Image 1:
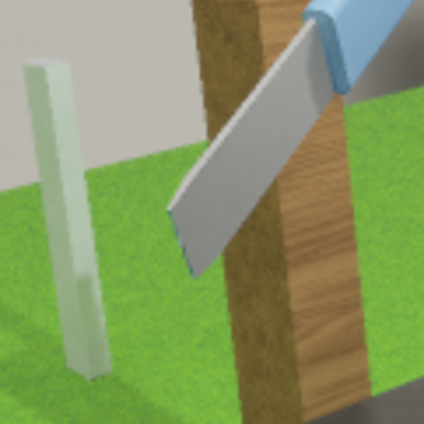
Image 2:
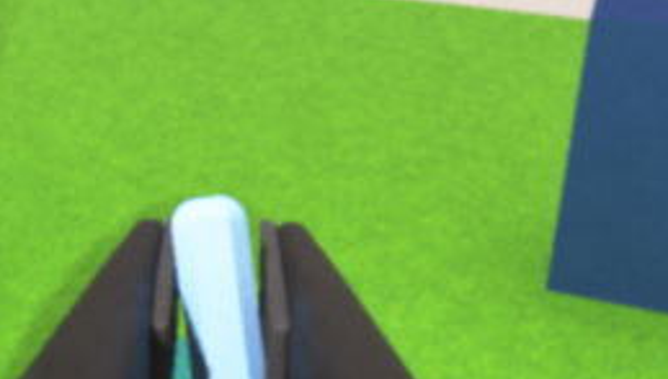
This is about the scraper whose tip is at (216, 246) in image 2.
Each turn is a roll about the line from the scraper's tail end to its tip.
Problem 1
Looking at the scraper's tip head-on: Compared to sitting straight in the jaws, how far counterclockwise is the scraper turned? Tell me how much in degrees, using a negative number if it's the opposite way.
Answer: -8
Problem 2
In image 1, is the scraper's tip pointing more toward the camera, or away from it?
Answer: Toward
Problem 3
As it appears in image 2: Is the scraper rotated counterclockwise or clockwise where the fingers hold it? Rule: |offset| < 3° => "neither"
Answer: Counterclockwise
